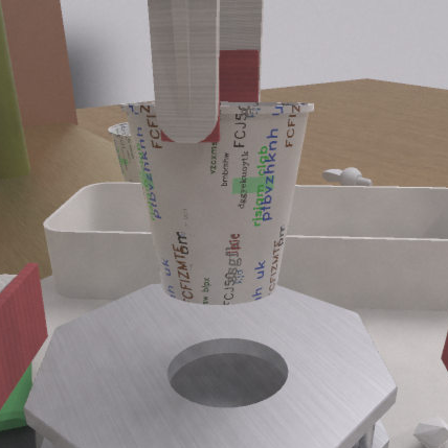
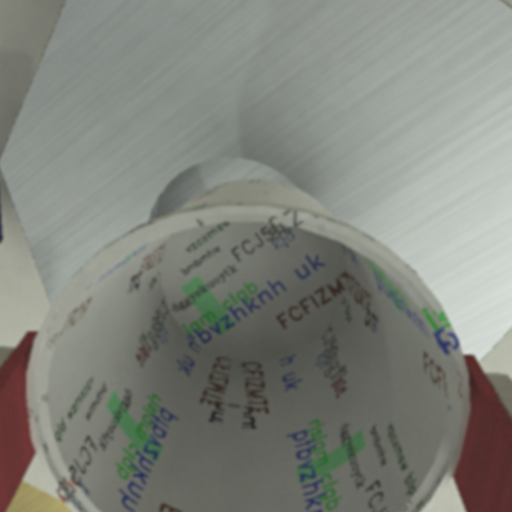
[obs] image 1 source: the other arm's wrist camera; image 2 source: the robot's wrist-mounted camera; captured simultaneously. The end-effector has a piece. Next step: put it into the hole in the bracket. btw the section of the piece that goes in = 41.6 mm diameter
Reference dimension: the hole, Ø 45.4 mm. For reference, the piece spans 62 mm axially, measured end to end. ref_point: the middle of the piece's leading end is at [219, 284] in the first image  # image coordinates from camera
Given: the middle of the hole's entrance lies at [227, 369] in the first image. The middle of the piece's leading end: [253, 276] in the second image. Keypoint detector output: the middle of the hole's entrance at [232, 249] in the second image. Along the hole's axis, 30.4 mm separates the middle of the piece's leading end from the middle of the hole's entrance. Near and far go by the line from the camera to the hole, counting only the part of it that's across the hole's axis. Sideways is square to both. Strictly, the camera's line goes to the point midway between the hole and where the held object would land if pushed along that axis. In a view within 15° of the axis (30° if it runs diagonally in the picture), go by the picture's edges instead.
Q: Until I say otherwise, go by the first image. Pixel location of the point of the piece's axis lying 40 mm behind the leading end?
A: [218, 173]
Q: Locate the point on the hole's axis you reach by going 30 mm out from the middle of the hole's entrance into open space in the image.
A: [226, 299]
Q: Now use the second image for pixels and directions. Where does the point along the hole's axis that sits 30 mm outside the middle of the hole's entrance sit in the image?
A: [208, 291]
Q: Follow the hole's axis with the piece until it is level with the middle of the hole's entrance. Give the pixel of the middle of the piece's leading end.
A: [272, 235]
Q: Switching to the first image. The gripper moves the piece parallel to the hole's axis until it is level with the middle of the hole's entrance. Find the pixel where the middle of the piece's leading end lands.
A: [221, 354]
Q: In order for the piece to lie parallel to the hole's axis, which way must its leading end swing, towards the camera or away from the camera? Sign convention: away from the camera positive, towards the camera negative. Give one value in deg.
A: +8
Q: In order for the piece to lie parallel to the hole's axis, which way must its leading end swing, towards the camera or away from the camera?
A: Away
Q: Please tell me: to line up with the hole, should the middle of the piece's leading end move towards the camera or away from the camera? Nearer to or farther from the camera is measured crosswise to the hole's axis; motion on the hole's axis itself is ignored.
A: Towards
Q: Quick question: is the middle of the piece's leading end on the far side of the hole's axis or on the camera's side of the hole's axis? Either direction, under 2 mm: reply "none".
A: Far side
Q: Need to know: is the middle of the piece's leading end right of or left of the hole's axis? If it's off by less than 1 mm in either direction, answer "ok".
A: Left
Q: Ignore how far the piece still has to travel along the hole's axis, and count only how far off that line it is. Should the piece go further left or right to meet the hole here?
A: right
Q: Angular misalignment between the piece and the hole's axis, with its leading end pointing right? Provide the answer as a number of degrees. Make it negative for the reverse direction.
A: -1
